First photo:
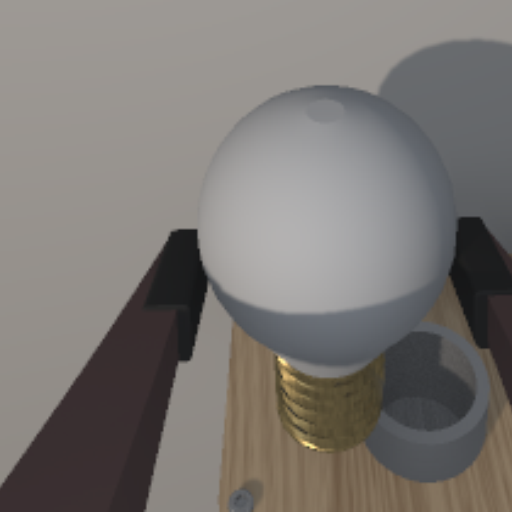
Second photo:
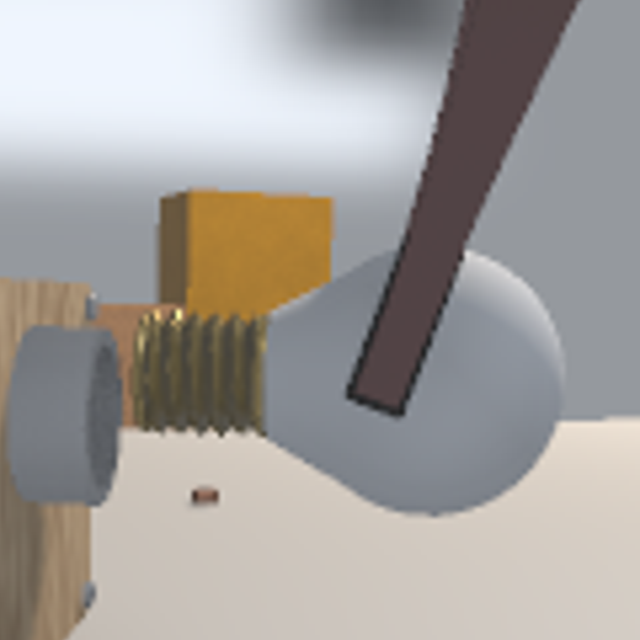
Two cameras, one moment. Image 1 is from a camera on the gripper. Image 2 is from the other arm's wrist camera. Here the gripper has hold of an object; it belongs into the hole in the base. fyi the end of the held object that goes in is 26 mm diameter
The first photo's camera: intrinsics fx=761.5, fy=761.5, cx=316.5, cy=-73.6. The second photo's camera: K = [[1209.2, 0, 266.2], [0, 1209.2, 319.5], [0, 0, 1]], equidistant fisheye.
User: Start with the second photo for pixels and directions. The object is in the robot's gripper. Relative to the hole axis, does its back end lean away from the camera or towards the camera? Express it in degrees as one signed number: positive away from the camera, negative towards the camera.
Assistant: 0
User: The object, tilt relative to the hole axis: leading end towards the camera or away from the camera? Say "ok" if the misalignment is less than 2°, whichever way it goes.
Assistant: ok
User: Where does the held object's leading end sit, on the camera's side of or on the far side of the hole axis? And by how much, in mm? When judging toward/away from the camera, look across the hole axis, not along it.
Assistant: far side, 23 mm
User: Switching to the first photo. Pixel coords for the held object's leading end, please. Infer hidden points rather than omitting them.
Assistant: (329, 401)
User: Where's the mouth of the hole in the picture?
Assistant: (422, 377)
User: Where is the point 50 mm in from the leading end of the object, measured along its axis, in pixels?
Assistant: (327, 245)
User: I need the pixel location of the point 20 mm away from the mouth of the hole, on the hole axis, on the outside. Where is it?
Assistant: (424, 320)
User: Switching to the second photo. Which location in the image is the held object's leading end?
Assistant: (143, 371)
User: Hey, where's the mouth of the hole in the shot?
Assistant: (104, 417)
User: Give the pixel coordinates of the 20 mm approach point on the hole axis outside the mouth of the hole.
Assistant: (211, 421)
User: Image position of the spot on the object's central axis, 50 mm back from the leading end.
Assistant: (389, 379)
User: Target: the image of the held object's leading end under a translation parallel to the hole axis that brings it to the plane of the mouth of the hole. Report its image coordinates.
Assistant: (129, 371)
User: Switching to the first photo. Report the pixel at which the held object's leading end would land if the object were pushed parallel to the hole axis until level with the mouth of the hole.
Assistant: (329, 409)
